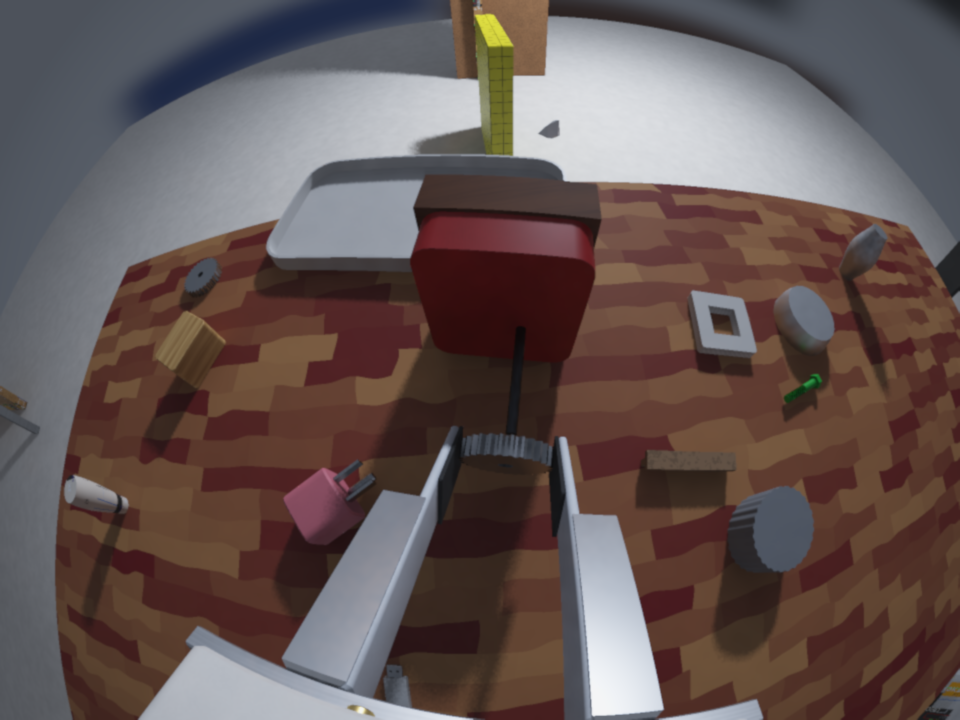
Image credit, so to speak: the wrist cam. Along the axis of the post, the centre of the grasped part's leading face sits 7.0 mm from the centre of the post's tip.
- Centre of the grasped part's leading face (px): (507,447)
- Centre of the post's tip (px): (511,434)
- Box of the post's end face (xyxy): [505, 432, 517, 435]
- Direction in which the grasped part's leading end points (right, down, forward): [0.13, -0.88, 0.45]
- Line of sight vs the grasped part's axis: 75.8 deg
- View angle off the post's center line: 73.6 deg
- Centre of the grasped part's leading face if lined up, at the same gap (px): (509,449)
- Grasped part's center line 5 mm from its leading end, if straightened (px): (506,458)
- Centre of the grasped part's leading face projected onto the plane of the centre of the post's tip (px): (509,431)
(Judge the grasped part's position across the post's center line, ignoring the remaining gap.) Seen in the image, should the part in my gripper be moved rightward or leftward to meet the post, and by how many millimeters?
Rightward, 1.0 mm
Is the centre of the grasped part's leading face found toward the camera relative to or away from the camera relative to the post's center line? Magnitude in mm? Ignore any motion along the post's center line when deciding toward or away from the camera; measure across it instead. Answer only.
Toward, 3.6 mm
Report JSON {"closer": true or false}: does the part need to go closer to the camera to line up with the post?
{"closer": false}
